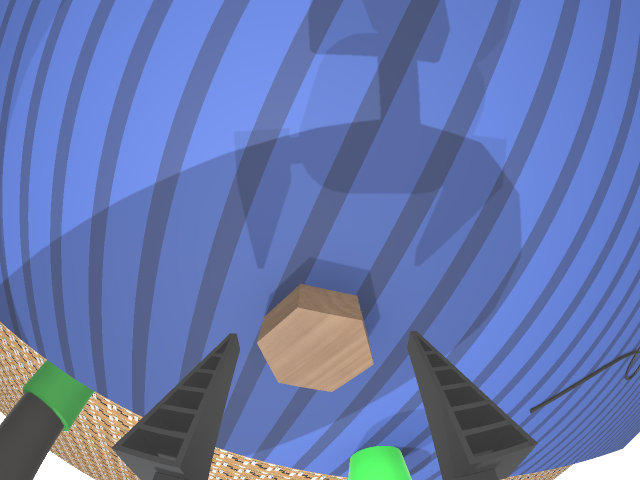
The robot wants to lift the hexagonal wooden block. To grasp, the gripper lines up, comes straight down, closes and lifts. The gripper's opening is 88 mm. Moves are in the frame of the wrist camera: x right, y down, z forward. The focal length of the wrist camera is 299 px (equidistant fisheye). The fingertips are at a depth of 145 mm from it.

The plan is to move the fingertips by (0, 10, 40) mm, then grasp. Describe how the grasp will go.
It's held firmly, and lifts cleanly.
